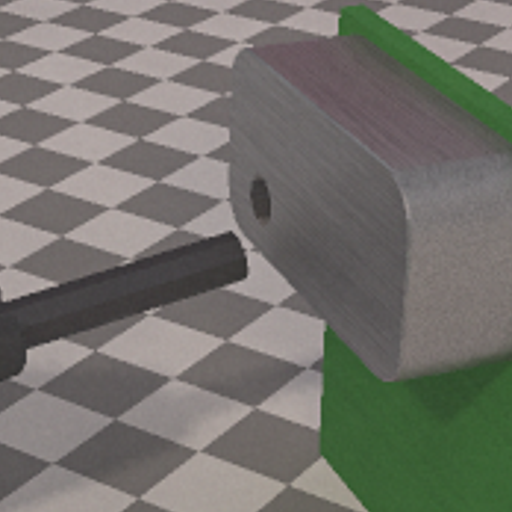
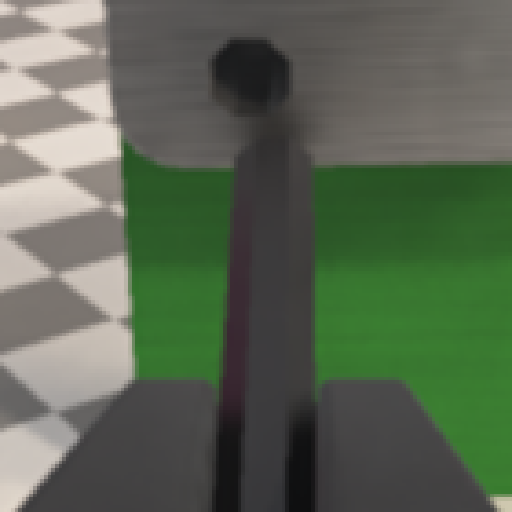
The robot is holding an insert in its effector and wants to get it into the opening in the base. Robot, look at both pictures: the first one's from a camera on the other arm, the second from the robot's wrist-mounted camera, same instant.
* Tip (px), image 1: [238, 255]
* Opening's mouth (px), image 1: [260, 199]
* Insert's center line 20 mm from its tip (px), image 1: [119, 292]
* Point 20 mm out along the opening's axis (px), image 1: [140, 217]
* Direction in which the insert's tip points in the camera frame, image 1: [0.93, -0.28, 0.24]
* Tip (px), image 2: [274, 170]
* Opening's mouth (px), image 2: [249, 78]
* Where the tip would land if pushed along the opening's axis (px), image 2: [275, 153]
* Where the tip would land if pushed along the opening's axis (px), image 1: [264, 251]

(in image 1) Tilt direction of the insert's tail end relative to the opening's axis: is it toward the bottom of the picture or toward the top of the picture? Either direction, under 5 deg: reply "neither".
Down

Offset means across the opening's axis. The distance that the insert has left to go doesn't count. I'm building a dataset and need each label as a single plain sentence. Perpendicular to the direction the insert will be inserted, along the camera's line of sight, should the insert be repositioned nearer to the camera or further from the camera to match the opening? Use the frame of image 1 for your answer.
It should be repositioned nearer to the camera.

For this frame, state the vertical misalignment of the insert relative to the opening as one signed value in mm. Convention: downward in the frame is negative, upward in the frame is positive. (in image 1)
-8.0 mm

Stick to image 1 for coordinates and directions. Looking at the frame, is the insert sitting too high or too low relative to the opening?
Too low

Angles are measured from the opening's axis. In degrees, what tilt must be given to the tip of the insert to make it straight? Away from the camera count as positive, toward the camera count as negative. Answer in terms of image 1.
+3.7°

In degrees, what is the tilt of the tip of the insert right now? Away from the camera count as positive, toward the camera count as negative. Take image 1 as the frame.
-3.7°
